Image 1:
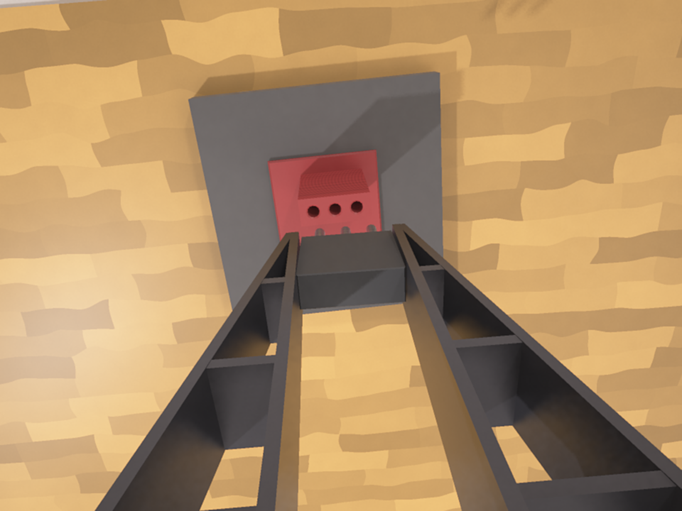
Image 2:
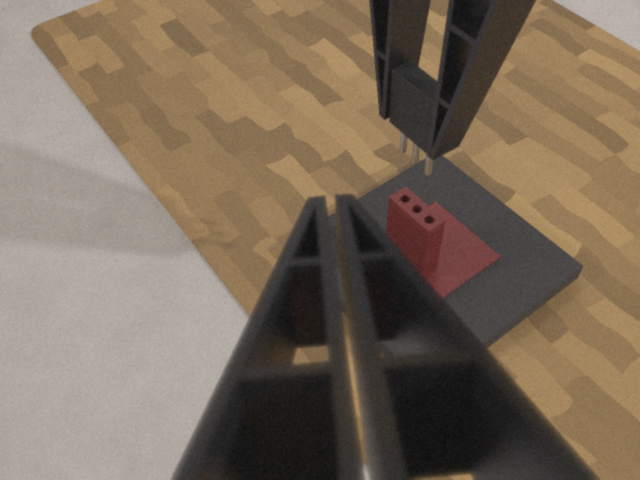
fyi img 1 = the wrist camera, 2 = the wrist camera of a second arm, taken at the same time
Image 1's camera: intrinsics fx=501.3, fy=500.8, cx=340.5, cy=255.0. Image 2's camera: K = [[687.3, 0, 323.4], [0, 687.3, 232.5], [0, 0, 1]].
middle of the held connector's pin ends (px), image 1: [345, 231]
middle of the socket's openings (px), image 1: [335, 209]
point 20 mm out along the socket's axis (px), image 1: [337, 228]
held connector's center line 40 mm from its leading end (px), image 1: [351, 284]
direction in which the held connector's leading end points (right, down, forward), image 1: [-0.03, -0.36, 0.93]
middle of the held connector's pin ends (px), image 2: [415, 161]
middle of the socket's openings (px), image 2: [416, 208]
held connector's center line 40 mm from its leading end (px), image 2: [422, 87]
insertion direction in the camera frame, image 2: [0.02, 0.63, 0.77]
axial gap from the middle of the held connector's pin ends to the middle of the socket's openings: 29.2 mm
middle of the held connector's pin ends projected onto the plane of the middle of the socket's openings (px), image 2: [409, 207]
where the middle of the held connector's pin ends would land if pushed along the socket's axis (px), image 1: [341, 203]
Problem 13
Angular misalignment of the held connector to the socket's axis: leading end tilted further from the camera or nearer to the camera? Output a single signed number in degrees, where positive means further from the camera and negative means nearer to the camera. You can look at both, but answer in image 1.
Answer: +2
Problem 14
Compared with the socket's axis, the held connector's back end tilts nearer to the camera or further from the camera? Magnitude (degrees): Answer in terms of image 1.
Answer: nearer, 2 degrees
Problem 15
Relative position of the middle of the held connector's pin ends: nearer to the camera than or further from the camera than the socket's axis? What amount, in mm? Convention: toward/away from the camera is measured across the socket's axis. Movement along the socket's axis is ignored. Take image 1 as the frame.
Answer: nearer, 2.1 mm
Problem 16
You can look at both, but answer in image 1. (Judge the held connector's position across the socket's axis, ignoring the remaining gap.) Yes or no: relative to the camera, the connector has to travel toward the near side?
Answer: No
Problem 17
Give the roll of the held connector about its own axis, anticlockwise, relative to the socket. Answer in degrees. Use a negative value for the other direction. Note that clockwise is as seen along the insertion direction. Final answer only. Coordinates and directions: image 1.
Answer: -2
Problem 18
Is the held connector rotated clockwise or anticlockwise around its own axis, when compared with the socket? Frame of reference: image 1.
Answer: clockwise
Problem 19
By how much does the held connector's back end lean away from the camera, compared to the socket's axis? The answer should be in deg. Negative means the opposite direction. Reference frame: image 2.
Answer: -2
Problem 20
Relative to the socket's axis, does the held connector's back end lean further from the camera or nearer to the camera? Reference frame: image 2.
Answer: nearer
